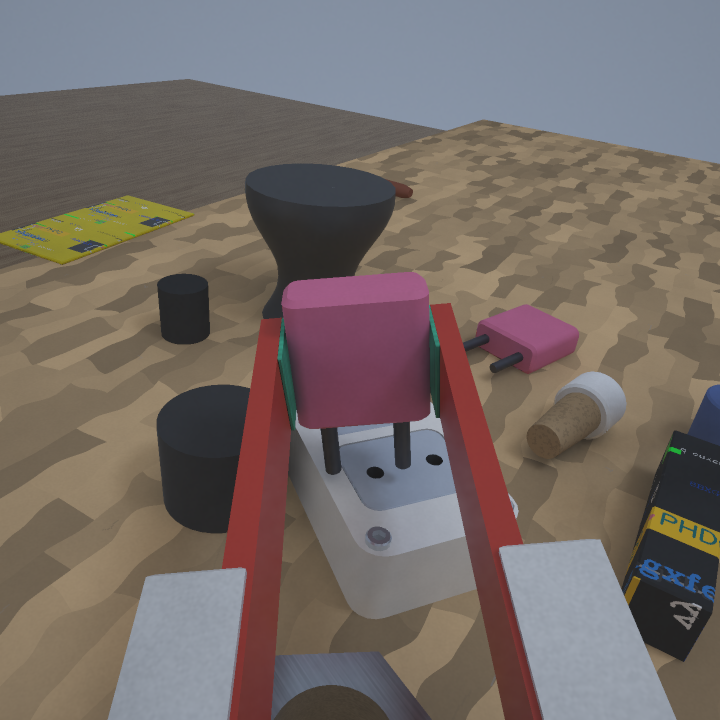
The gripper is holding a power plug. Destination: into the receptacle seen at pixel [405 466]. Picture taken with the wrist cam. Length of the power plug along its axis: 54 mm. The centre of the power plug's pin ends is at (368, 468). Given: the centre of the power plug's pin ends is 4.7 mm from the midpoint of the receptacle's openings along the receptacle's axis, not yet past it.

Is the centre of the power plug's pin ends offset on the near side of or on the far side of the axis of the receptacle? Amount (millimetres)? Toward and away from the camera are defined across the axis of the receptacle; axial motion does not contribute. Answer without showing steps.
9 mm to the near side
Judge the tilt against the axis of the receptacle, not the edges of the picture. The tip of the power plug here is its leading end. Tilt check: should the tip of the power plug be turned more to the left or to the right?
left
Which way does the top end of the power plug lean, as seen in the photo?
Left
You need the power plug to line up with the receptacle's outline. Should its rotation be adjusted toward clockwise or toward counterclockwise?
It should be adjusted toward counterclockwise.
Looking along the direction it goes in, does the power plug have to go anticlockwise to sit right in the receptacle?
Yes
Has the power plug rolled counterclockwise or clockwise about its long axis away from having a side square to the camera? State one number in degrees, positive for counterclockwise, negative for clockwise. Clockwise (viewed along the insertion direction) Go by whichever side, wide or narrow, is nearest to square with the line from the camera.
0
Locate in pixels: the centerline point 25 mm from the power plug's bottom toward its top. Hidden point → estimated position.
(362, 391)
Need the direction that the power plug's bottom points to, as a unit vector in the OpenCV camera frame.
[0.07, 0.86, 0.50]
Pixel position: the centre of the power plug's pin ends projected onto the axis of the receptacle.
(407, 453)
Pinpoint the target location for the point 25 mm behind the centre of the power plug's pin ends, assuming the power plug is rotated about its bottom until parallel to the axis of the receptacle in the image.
(377, 392)
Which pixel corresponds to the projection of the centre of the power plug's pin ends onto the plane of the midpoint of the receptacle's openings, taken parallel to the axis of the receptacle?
(366, 481)
